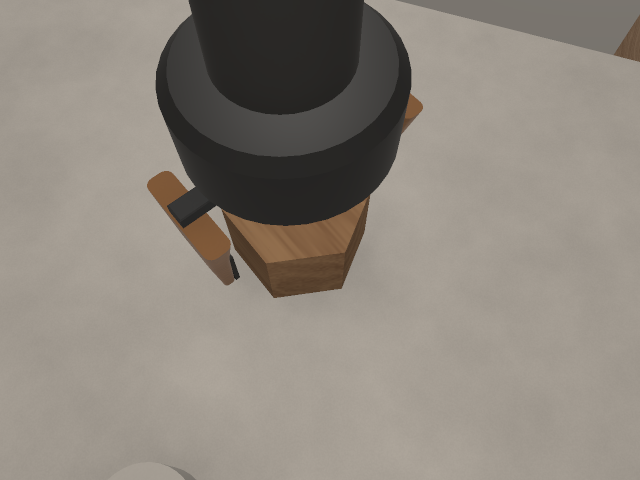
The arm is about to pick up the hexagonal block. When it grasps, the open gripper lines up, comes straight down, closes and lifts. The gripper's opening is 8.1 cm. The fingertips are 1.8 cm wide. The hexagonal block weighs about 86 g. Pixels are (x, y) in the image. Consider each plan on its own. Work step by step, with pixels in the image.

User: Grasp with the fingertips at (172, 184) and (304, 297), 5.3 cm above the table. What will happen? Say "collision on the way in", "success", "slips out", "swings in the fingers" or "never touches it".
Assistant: Way in: clear.
Between the pads: nothing. They close 0.8 cm short of it.
Answer: never touches it

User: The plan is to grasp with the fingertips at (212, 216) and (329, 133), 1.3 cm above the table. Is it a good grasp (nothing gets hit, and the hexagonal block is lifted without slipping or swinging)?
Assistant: Way in: clear.
The fingers overlap it by 3.2 cm from their tips.
They meet a corner or a slope.
That's too steep for friction to hold.
Answer: No.

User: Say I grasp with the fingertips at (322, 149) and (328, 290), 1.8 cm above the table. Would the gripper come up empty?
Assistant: Way in: clear.
The fingers overlap it by 2.7 cm from their tips.
Width at the pads: 6.1 cm
Once gripped, the pads press on it head-on.
Weight: about 86 g
Center of mass: (298, 221), 1.4 cm horizontally from the middle of where it's gripped
The pads can hold that.
Answer: No

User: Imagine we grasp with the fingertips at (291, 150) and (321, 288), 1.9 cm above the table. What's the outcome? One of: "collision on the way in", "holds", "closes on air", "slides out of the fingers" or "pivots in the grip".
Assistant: Way in: clear.
The fingers overlap it by 2.6 cm from their tips.
Width at the pads: 6.0 cm
Once gripped, the pads press on it head-on.
Weight: about 86 g
Center of mass: (298, 221), 0.5 cm horizontally from the middle of where it's gripped
The pads can hold that.
Answer: holds

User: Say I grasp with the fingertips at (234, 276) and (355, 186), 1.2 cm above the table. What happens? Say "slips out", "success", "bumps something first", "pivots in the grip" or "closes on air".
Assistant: Way in: clear.
The fingers overlap it by 3.3 cm from their tips.
Width at the pads: 6.0 cm
Once gripped, the pads press on it head-on.
Weight: about 86 g
Center of mass: (298, 221), 0.1 cm horizontally from the middle of where it's gripped
The pads can hold that.
Answer: success
